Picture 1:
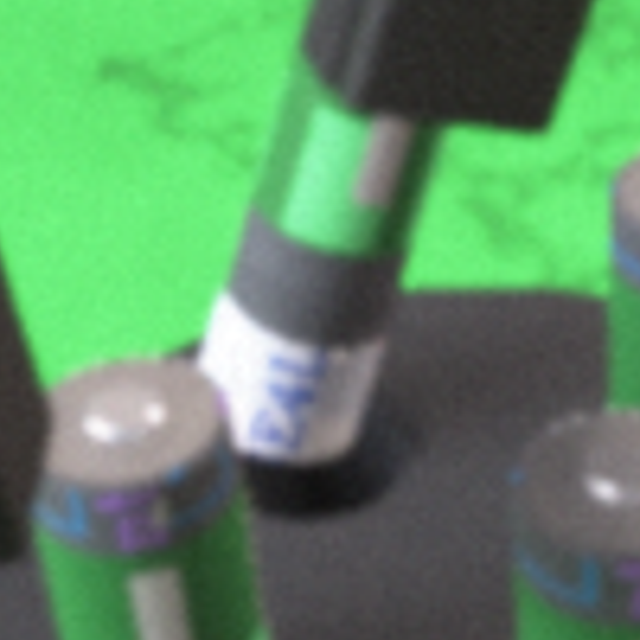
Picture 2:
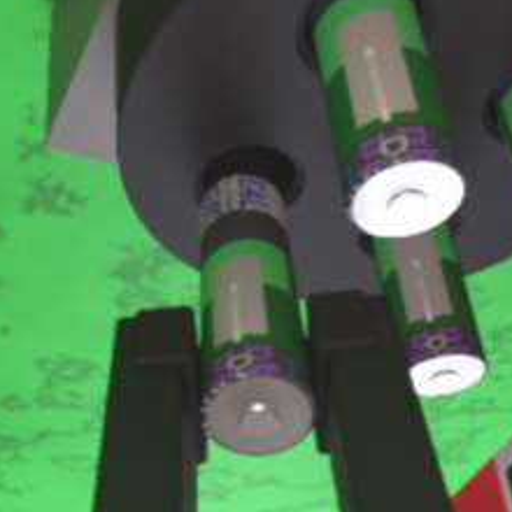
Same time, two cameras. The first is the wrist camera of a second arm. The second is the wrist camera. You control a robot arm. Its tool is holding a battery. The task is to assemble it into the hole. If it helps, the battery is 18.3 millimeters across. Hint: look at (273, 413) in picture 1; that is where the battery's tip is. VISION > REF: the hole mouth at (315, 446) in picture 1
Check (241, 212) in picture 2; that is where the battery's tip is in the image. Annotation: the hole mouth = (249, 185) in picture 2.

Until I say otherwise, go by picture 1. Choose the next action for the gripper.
Swing the battery's rear end 20.6° to the left and 4.6° toward the viewer, pivoting on its tip. Move the battery 4 mm to the right and 2 mm toward the viewer. Then push it straight in.
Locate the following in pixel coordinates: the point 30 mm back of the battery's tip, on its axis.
(345, 180)
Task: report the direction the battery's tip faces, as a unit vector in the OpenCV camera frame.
[-0.29, 0.85, 0.45]
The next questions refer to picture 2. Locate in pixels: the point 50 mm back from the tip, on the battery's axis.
(254, 356)
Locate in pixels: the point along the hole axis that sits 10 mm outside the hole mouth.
(253, 221)
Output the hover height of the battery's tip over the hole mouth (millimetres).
4 mm
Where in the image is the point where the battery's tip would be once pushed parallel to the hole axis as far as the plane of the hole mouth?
(240, 198)
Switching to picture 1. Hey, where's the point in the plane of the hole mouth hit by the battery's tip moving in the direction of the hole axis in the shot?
(277, 442)
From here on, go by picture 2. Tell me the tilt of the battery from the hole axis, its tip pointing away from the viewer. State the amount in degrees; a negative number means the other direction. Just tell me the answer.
+21.1
